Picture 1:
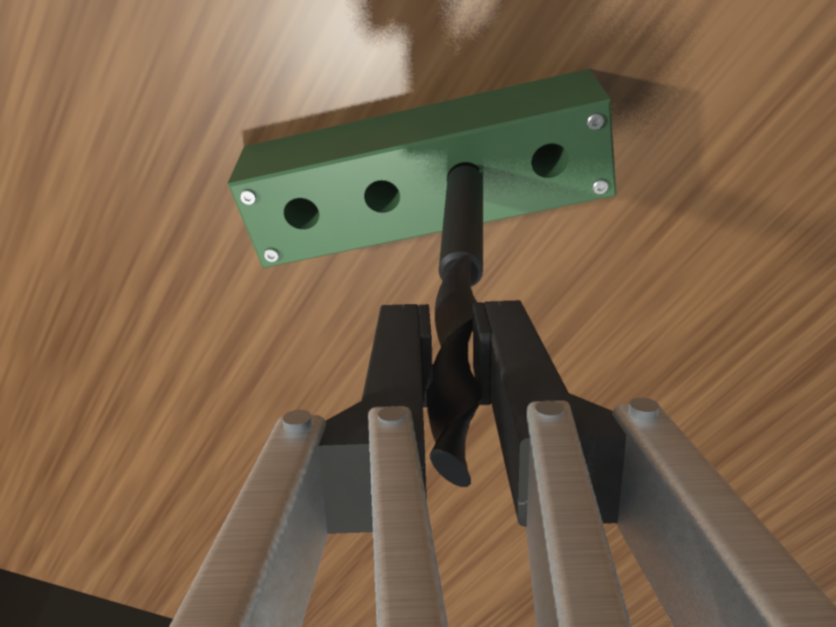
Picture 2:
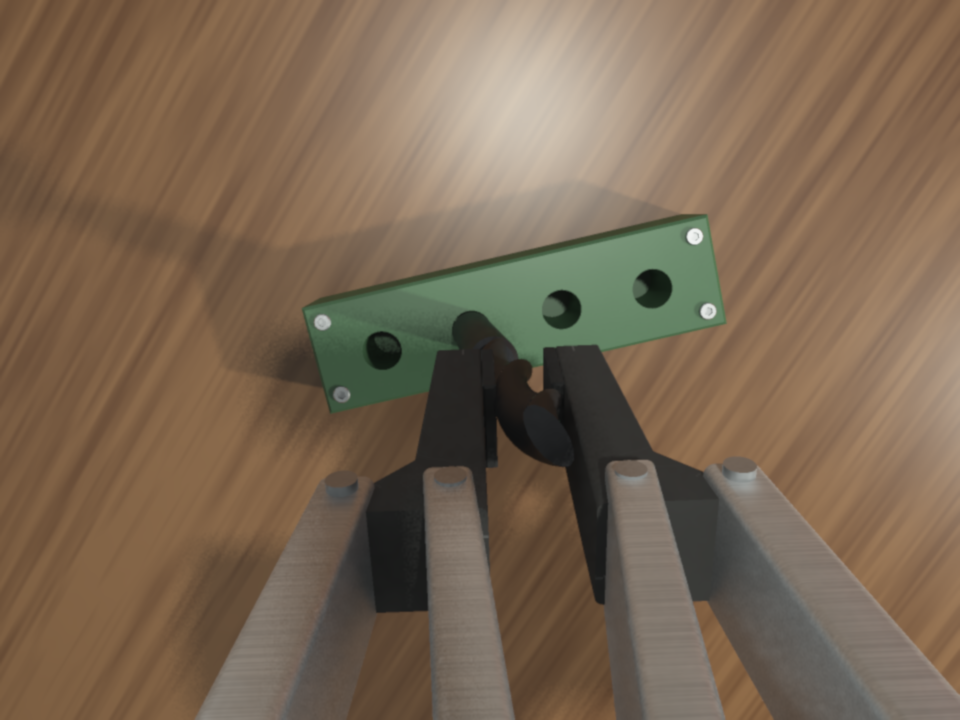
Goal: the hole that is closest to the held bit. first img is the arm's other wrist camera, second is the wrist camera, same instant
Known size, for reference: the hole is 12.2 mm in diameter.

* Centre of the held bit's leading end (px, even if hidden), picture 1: (465, 181)
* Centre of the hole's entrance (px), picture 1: (464, 179)
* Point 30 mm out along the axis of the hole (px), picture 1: (472, 222)
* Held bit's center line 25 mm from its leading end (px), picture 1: (463, 217)
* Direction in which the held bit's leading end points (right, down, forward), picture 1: [0.08, -0.59, 0.80]
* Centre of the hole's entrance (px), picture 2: (471, 330)
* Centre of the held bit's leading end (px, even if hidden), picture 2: (471, 331)
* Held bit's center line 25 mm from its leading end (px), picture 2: (480, 343)
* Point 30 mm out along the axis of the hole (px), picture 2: (471, 346)
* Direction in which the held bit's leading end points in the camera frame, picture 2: [-0.11, -0.17, 0.98]
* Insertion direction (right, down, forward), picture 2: [-0.01, -0.18, 0.98]
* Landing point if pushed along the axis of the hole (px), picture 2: (471, 330)
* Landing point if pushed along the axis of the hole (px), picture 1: (464, 179)

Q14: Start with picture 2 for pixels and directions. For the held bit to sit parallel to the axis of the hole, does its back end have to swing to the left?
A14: Yes

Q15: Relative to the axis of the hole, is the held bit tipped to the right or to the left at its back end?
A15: Right

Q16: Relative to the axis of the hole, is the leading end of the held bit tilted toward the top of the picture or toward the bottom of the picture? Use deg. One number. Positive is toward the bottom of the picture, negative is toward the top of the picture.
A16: 0
